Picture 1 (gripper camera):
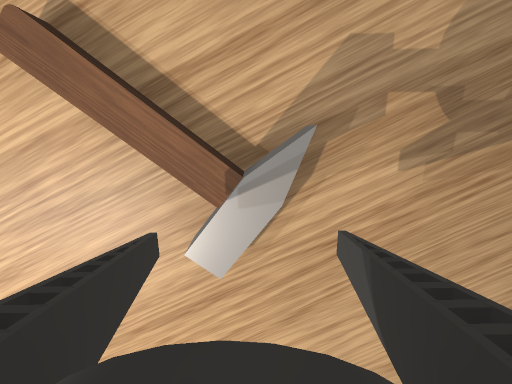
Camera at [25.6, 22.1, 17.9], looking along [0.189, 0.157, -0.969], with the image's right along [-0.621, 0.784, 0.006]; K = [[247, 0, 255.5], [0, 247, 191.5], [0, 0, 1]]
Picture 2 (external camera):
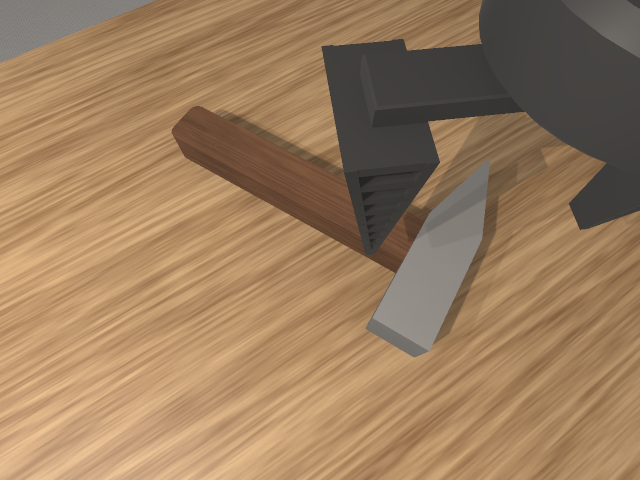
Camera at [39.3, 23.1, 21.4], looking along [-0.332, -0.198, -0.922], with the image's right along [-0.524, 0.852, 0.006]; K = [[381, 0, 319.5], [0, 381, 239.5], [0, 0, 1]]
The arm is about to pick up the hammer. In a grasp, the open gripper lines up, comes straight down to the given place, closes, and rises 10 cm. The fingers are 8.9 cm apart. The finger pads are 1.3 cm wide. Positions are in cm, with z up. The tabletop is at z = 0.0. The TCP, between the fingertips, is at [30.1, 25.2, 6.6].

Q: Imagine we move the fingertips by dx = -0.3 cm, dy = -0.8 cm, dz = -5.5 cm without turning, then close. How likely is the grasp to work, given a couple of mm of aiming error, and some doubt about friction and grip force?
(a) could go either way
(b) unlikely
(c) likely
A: a

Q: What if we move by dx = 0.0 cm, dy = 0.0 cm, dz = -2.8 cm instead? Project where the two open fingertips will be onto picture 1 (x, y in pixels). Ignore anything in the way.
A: [175, 223] and [322, 221]

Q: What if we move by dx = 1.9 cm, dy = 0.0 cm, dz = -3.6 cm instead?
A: [163, 240] and [300, 238]

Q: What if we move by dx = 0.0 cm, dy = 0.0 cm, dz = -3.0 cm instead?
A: [176, 222] and [321, 220]

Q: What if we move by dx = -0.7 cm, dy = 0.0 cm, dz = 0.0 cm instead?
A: [165, 234] and [346, 232]

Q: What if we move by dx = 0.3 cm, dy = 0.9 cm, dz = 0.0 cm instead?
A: [169, 258] and [345, 256]

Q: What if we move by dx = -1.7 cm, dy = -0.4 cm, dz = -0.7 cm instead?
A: [174, 209] and [349, 207]

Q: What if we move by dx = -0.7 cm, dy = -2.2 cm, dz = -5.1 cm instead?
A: [165, 185] and [296, 183]

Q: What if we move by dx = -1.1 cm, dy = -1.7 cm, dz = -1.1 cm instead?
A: [151, 200] and [321, 199]
